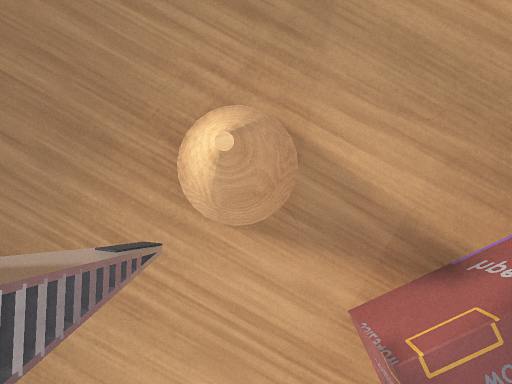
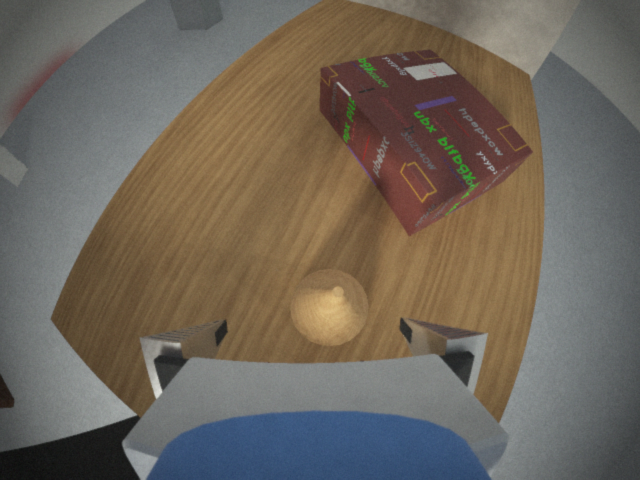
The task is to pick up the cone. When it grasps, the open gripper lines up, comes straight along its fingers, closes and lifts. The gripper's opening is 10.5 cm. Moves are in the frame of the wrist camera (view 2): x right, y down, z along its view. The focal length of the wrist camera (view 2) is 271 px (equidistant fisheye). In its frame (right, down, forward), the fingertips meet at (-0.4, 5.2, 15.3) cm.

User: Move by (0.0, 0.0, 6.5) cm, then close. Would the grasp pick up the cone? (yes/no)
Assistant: yes

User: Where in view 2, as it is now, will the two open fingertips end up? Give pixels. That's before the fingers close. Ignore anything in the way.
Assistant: (251, 302) and (377, 300)

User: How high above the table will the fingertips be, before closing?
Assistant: 3.8 cm

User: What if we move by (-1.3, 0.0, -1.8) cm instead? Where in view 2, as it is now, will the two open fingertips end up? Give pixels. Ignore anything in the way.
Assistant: (196, 333) and (386, 334)

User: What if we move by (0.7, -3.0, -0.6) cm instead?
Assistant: (231, 279) and (415, 276)
